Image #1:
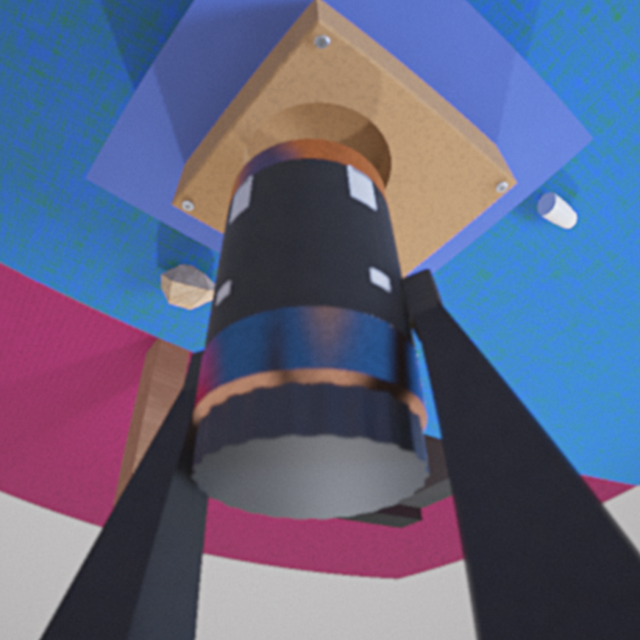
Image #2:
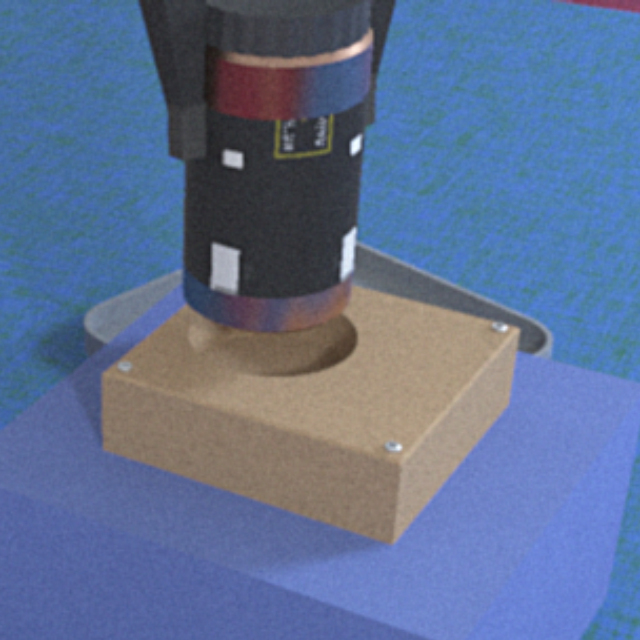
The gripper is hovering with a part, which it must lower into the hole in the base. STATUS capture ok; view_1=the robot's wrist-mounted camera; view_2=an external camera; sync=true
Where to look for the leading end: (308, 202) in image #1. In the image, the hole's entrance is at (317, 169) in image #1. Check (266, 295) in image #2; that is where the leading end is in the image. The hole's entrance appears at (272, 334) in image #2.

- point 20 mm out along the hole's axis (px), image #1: (318, 201)
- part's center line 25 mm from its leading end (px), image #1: (308, 249)
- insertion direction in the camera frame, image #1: [0.01, -0.63, 0.78]
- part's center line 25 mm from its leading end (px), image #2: (269, 227)
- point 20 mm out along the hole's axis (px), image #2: (275, 281)
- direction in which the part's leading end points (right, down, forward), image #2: [0.04, 0.82, 0.57]
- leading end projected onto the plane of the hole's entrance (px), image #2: (263, 339)
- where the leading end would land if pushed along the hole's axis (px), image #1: (307, 176)
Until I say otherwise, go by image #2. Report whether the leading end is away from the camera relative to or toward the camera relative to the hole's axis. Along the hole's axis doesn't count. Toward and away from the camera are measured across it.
toward
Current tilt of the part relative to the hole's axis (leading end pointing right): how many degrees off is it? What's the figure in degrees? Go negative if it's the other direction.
0
